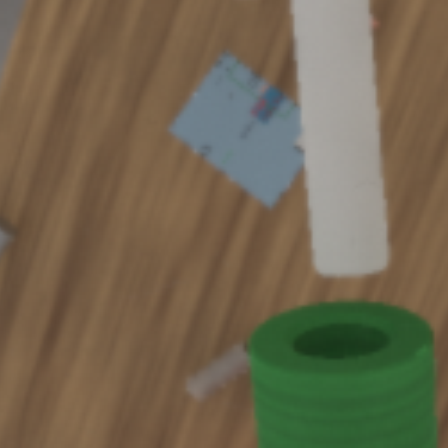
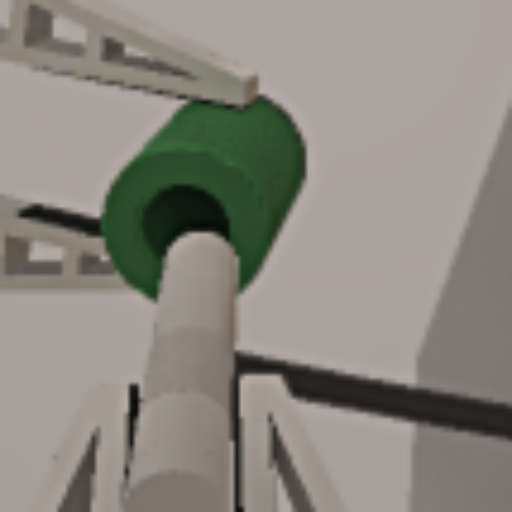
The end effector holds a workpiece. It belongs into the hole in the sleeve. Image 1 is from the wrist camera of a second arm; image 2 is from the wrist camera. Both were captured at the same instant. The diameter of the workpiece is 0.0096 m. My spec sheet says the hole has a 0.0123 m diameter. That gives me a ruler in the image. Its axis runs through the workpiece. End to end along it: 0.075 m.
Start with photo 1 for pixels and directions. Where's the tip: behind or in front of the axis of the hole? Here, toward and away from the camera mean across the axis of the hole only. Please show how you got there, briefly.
Photo 1: tip at (352, 269), hole at (340, 334)
Photo 2: tip at (201, 263), hole at (184, 230)
Let g be the gap along the axis, d the offset away from photo 1's camera, and s the offset to the right in photo 1
s ≈ 2.0 mm
In photo 1 it looks 8.3 mm out along the axis: 0.92 g + 0.4 d = 8.3
In photo 2 it looks 4.4 mm across the axis (right is positive): 0.87 d + 0.5 s = 4.4
Solving: g = 7.3 mm, d = 3.9 mm
Answer: behind
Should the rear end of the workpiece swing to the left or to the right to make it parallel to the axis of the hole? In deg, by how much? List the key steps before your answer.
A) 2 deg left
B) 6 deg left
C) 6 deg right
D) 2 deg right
Tip at (352, 269)
30 mm back along its center line: (333, 34)
If it were straight, that would be at (341, 37)
The difference has a component of 8.0 px to the left
At about 8.14 px/mm, that's 8.0 / 8.14 = 1.0 mm
Its rear end leans asin(1.0 / 30) = 2° that way, so its tip points to the right
Answer: D
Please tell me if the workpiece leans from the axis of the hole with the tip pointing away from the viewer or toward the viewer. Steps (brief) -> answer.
If it were straight, the workpiece would be seen about 69° from end-on
It's seen about 79° from end-on
Its rear end leans 79 - 69 = 10° away from the viewer, so its tip points toward the viewer
Answer: toward
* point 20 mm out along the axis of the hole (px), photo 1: (332, 184)
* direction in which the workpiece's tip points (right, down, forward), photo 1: [0.07, 0.99, 0.13]
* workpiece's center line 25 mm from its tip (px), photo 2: (194, 327)
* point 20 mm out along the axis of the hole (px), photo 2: (150, 277)
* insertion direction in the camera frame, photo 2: [0.14, -0.15, 0.98]
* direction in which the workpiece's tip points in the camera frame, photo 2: [-0.03, -0.13, 0.99]
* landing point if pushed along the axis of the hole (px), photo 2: (211, 246)
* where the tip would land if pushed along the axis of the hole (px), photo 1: (355, 321)
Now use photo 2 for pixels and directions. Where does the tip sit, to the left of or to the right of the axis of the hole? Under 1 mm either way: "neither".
right
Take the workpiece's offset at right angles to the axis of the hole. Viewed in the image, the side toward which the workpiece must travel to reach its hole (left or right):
Left
